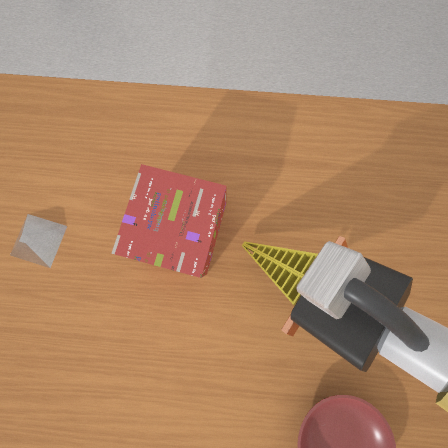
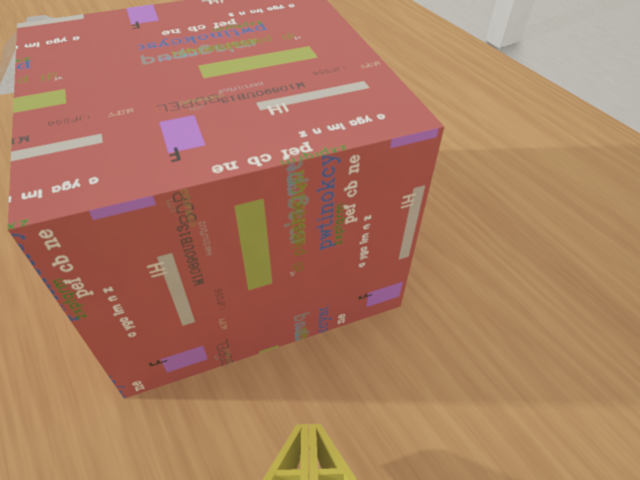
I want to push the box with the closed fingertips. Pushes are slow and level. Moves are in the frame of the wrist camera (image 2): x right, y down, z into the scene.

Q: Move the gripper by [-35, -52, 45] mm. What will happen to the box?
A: It slides, and turns clockwise by about 15° (seen from above).

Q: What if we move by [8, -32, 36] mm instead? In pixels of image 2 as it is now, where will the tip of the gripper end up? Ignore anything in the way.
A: [336, 294]
